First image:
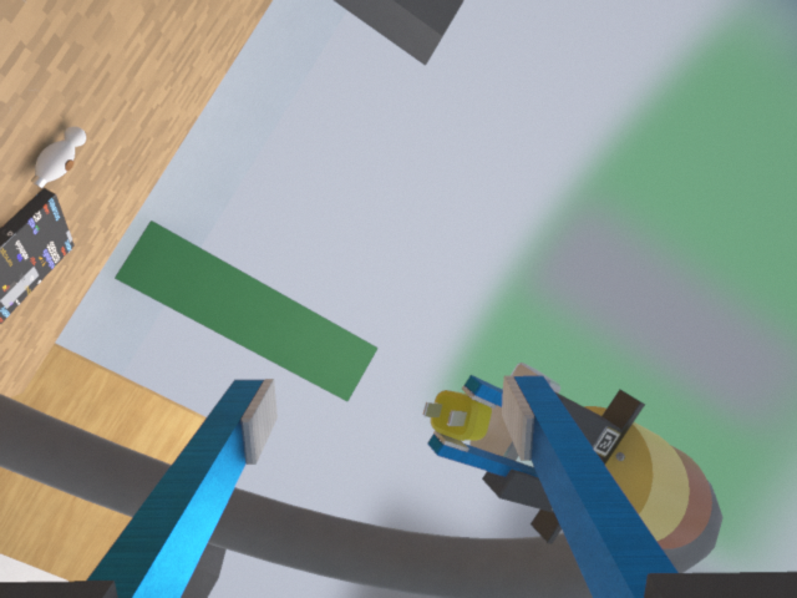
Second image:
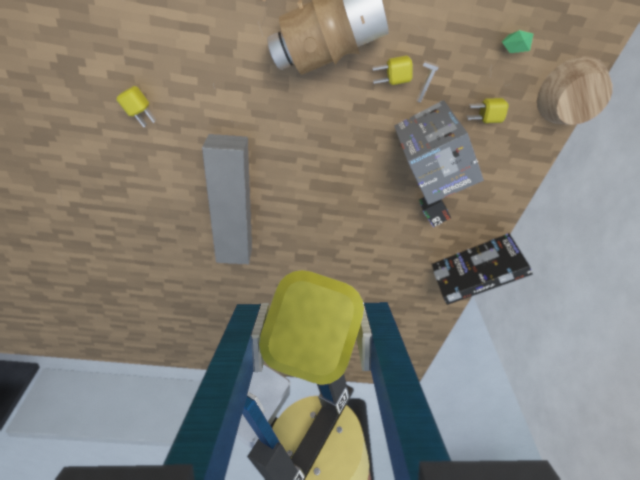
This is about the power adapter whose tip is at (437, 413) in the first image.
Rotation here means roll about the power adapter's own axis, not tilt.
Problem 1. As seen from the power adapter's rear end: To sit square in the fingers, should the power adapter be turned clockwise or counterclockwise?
counterclockwise
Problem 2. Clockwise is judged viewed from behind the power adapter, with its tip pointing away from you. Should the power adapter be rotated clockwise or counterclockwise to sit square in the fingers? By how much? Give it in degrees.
counterclockwise, 19 degrees
